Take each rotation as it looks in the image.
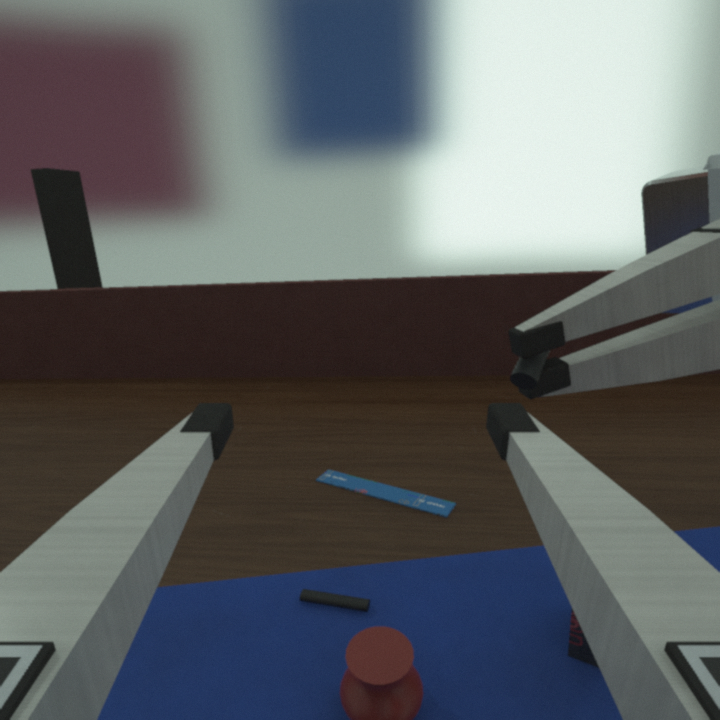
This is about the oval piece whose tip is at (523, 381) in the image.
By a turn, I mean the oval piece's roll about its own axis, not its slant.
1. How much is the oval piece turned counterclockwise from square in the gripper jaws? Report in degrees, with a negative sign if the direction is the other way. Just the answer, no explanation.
-22
